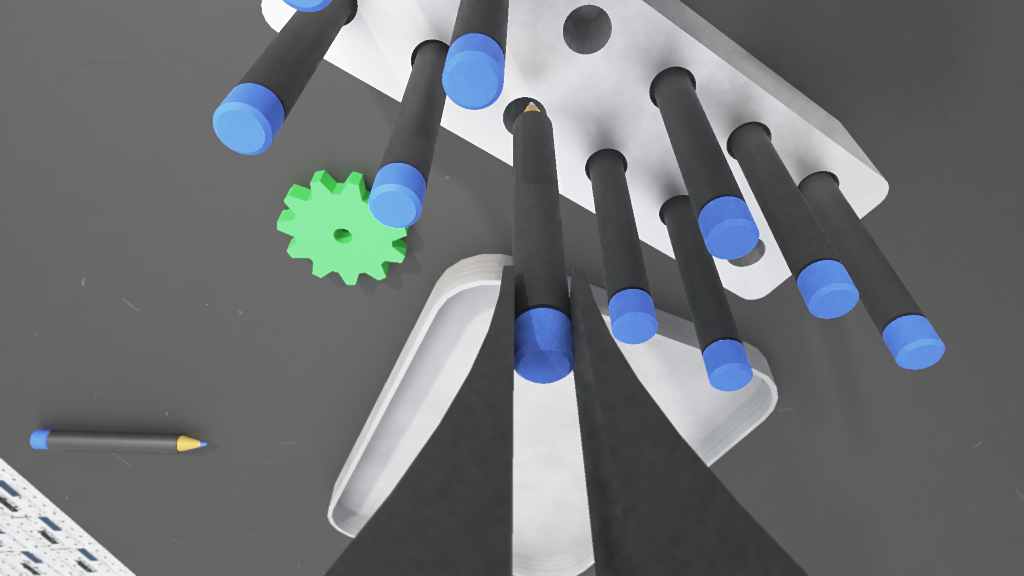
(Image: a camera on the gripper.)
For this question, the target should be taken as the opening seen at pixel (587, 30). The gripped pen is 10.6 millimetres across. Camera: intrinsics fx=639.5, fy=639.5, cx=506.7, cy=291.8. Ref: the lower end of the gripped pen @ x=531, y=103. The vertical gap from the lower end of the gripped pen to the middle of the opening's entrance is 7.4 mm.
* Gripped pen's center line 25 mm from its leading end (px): x=533, y=147
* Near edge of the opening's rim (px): x=585, y=4
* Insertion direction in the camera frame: [0.02, -0.66, 0.75]
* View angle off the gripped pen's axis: 25°
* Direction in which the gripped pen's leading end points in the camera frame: [0.01, -0.67, 0.74]
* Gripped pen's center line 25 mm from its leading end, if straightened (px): x=531, y=147
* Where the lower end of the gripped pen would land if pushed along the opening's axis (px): x=531, y=92

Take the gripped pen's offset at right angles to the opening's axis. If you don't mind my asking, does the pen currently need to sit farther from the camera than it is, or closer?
closer

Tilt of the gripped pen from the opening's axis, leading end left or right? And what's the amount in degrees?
1° left

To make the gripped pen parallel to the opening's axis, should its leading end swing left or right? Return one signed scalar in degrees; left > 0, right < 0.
-1

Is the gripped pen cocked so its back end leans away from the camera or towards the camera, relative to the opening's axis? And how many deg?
0°
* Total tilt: 1°
